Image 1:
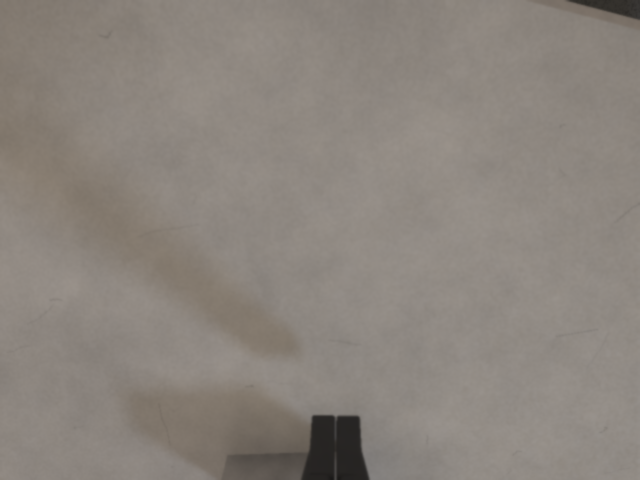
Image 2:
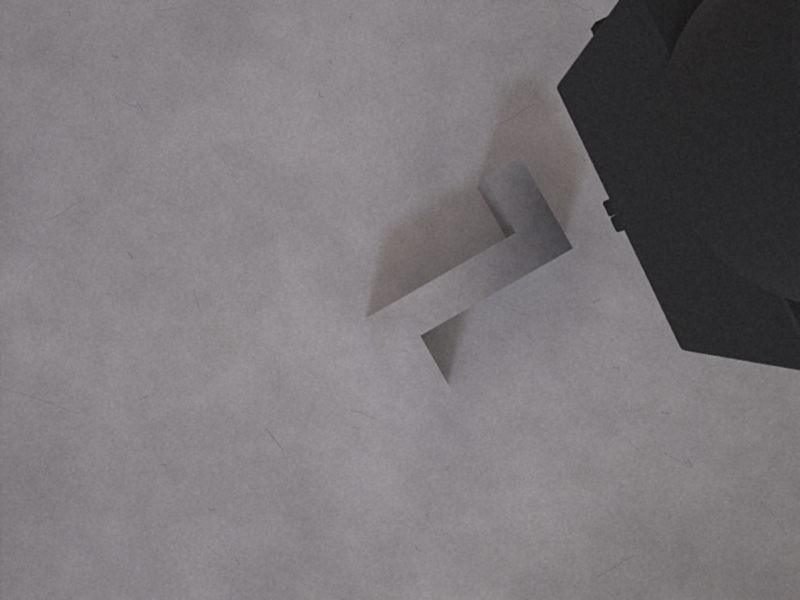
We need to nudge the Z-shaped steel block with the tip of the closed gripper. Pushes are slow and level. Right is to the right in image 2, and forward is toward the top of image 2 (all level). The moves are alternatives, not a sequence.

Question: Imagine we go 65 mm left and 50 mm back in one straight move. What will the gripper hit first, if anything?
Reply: The Z-shaped steel block

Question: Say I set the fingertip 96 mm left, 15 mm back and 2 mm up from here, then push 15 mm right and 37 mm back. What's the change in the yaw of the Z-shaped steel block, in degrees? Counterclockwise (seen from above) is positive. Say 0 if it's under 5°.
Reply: 24

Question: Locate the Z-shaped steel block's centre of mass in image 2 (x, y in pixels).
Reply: [465, 284]

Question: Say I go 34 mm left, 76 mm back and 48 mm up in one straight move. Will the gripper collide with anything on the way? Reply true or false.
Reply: false

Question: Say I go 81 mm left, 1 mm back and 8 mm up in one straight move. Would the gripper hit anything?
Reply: Yes.

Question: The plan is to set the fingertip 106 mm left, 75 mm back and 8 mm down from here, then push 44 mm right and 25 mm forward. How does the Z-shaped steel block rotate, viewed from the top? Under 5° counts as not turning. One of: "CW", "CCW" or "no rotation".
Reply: CCW

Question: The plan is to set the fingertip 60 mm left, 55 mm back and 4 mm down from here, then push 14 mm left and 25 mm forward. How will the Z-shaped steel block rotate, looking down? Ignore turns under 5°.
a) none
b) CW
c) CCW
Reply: b

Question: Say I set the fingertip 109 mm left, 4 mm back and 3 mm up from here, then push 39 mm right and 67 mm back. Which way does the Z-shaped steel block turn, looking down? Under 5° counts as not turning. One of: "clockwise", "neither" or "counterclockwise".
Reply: counterclockwise

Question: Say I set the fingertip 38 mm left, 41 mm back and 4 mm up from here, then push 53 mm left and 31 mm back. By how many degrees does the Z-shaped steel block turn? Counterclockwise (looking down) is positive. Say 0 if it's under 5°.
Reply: -15

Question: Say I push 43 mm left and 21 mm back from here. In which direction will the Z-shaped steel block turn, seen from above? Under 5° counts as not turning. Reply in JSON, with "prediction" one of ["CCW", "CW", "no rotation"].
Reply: {"prediction": "no rotation"}

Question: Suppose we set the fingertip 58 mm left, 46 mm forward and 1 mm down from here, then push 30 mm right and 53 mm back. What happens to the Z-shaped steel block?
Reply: It slides, and turns clockwise by about 25° (seen from above).

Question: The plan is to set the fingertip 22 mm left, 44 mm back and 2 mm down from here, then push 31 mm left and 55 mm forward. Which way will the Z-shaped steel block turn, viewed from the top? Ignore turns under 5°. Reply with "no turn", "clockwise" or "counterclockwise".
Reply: counterclockwise

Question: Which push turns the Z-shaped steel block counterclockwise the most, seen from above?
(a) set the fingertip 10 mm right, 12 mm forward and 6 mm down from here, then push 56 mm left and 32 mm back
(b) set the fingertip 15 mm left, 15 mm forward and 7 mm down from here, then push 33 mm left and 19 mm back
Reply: (b)
